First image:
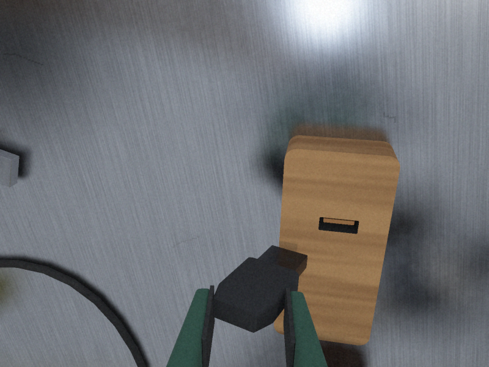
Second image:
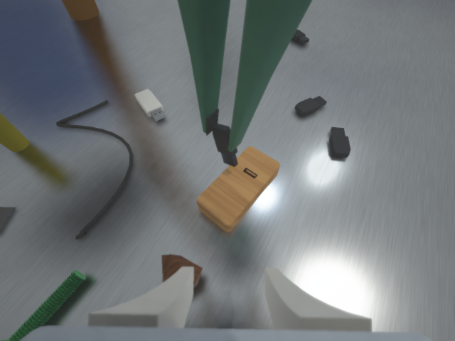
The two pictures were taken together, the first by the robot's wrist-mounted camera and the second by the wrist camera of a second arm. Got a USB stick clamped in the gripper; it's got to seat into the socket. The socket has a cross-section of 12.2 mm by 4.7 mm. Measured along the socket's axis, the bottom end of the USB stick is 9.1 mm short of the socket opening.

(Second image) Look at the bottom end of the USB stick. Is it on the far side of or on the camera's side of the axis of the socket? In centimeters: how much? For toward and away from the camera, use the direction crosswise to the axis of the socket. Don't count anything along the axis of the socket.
0.21 cm to the far side
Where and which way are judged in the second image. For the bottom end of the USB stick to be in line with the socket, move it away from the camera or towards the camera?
towards
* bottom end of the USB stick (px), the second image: x=230, y=163
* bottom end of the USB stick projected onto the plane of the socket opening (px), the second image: x=230, y=169
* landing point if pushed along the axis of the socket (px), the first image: x=291, y=241
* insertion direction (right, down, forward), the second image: [0.02, 0.56, 0.83]
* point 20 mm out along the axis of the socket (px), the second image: x=252, y=158
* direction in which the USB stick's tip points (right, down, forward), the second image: [0.22, 0.74, 0.64]
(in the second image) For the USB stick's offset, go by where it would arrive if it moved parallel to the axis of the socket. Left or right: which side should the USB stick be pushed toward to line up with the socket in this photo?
right
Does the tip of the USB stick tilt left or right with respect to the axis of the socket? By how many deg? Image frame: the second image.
12.9° right
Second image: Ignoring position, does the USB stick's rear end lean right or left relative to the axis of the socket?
left
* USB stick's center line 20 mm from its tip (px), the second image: x=225, y=143
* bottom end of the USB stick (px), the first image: x=289, y=256
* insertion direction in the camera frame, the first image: [0.17, -0.39, 0.91]
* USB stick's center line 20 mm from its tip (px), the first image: x=259, y=287
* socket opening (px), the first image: x=338, y=225
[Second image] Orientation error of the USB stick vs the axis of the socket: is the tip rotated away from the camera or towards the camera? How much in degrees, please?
14.3° towards
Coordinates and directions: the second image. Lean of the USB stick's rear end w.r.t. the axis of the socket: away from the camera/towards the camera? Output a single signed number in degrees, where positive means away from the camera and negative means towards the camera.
14.3
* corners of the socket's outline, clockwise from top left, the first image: x=319, y=216, x=359, y=220, x=357, y=234, x=318, y=229
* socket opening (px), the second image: x=250, y=173
